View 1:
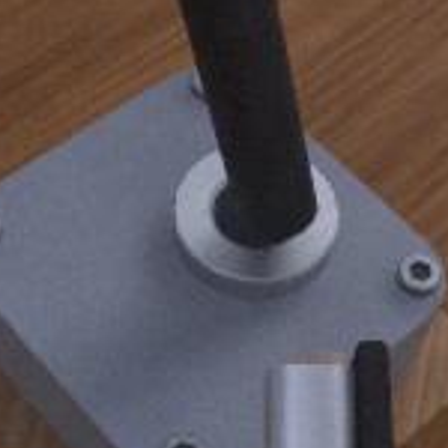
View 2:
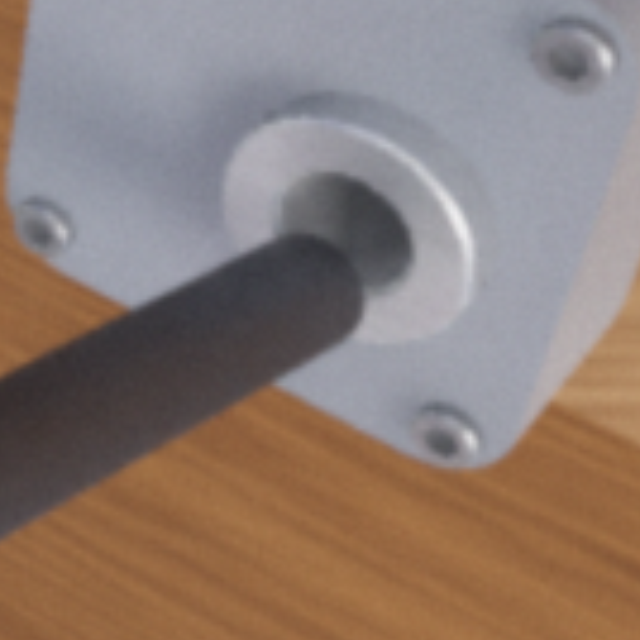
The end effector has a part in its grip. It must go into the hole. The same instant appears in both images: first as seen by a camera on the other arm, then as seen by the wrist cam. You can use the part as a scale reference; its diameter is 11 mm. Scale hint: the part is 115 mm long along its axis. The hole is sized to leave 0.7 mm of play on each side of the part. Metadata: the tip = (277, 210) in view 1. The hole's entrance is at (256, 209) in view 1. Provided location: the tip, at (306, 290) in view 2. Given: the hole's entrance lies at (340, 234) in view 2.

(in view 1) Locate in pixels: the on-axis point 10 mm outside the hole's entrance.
(262, 166)

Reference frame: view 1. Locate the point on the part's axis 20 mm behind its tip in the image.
(252, 103)

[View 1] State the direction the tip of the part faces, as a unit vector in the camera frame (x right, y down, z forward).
[0.18, 0.59, 0.79]

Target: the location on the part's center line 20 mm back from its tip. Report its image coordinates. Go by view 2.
(184, 356)

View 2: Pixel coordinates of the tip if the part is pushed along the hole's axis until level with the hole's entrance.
(330, 266)

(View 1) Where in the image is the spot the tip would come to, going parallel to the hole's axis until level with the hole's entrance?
(274, 228)

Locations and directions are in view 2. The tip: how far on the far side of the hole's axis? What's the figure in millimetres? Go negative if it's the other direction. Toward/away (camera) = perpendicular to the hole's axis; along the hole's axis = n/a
3.8

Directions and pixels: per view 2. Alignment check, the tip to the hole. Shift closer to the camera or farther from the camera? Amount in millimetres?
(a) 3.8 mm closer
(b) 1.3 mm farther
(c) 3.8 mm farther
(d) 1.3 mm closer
a

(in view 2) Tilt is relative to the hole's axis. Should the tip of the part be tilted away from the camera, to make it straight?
No

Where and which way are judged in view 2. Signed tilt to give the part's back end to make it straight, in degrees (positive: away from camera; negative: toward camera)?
+12°
